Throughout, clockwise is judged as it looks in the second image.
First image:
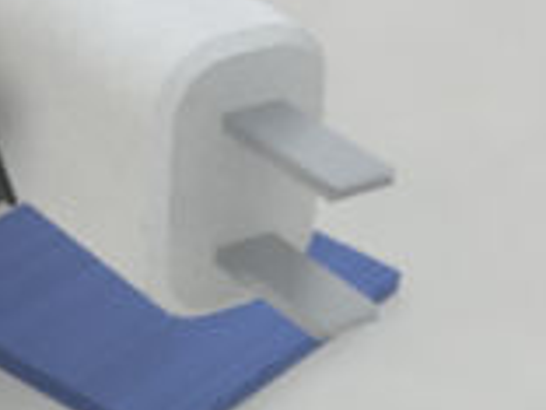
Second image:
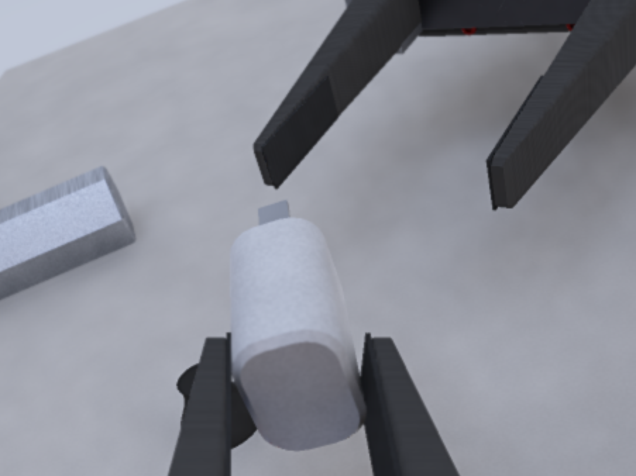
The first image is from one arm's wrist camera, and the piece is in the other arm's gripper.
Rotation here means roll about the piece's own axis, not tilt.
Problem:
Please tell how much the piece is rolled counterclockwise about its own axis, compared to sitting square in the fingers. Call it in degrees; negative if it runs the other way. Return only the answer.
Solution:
20
